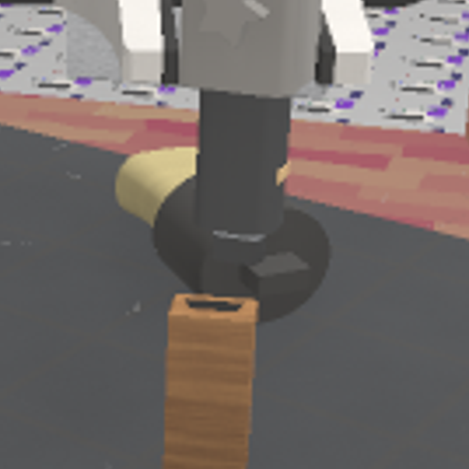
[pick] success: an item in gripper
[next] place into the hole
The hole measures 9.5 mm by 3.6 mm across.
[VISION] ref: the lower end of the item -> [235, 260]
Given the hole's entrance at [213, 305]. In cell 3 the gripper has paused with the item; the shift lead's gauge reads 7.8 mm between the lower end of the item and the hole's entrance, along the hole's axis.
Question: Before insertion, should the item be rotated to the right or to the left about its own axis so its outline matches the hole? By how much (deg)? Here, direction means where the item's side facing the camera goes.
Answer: Can't tell exactly from this view: probably between 3 degrees right and 34 degrees right. A closer look or another angle would help.

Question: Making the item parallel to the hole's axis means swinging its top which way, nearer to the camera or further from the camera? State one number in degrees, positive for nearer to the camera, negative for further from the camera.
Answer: +1

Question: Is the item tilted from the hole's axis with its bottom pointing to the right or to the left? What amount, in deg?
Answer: 0 degrees

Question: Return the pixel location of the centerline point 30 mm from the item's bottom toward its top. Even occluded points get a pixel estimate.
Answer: [247, 67]

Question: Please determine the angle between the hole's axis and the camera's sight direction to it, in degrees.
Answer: 64 degrees

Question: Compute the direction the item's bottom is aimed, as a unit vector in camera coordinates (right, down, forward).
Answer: [0.01, 0.89, 0.46]

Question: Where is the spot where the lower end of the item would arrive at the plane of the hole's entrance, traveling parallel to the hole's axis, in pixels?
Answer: [233, 305]
